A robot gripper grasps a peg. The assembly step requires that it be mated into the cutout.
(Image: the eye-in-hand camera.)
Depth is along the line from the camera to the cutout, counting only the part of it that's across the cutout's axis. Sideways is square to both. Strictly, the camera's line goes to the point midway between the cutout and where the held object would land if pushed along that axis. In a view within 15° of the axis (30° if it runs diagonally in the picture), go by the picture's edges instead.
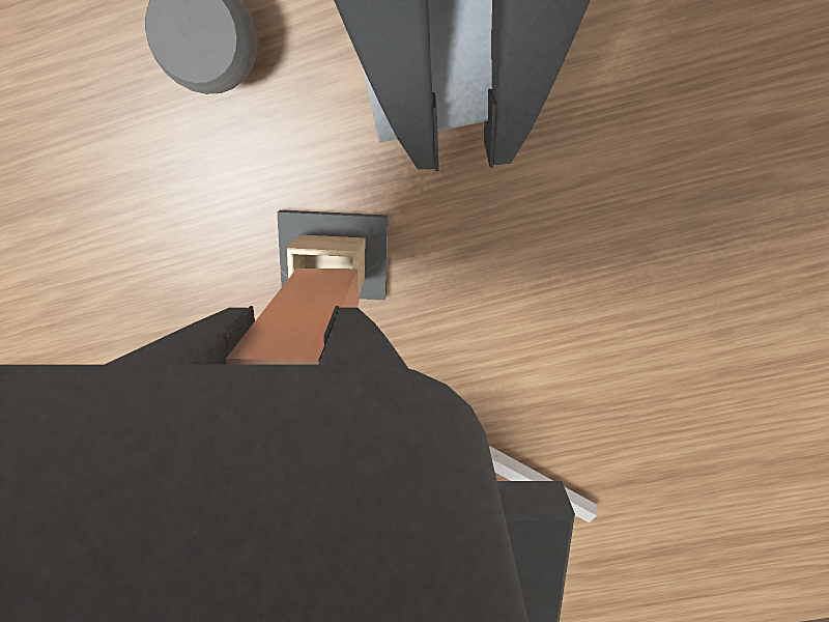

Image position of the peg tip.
(328, 285)

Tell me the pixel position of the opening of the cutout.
(323, 273)

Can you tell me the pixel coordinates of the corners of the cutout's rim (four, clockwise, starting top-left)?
(292, 254), (352, 257), (352, 291), (294, 288)

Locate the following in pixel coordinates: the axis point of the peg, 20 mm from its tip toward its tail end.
(313, 312)

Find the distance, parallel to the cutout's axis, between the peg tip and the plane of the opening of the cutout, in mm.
10.2 mm

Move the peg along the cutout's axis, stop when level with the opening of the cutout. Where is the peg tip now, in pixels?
(334, 274)

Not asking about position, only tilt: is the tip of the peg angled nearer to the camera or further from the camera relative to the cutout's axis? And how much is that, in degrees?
0 deg

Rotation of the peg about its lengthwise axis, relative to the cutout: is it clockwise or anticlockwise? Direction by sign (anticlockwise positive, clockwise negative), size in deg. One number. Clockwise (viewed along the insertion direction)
2

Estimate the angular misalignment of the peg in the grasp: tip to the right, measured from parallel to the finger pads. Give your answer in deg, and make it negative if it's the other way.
2
